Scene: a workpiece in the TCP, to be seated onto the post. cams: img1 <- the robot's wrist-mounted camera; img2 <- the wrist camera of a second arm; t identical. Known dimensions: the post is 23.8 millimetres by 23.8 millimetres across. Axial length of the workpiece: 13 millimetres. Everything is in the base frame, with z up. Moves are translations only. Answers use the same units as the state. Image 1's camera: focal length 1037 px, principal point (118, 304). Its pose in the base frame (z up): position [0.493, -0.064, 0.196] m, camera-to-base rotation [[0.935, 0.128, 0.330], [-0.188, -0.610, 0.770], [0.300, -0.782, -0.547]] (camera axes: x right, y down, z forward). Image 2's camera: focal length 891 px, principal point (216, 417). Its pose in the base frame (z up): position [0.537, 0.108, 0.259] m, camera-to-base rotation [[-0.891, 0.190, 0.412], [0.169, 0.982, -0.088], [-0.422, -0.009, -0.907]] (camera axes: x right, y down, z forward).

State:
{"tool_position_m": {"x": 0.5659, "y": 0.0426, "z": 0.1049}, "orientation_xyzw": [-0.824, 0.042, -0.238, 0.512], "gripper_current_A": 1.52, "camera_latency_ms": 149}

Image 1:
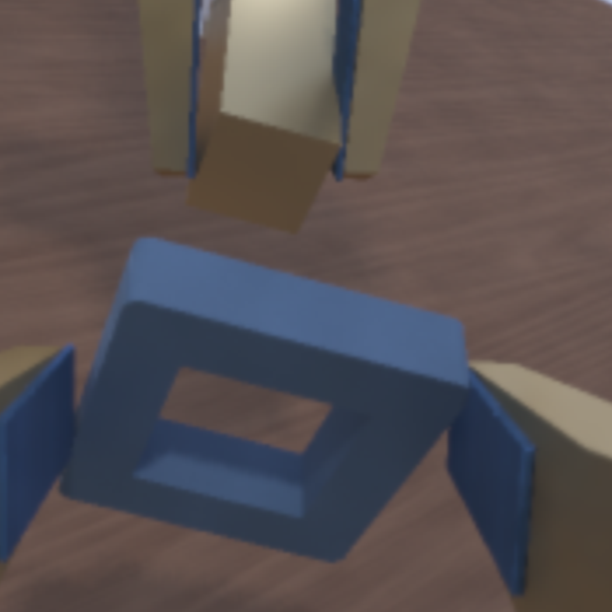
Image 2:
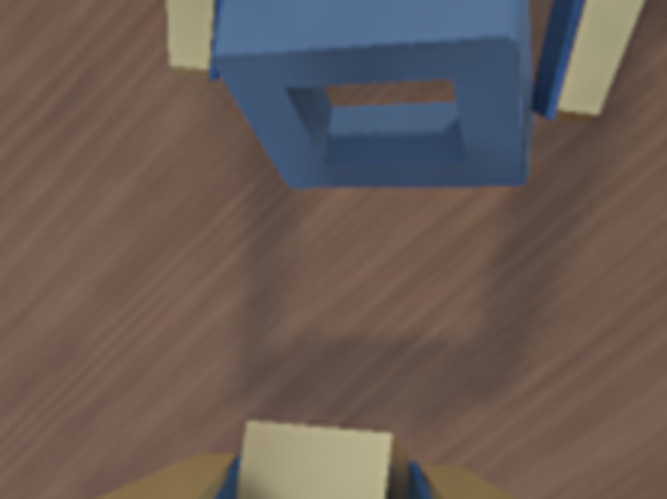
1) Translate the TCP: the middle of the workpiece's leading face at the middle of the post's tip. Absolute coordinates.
{"x": 0.5820, "y": 0.0960, "z": 0.1133}
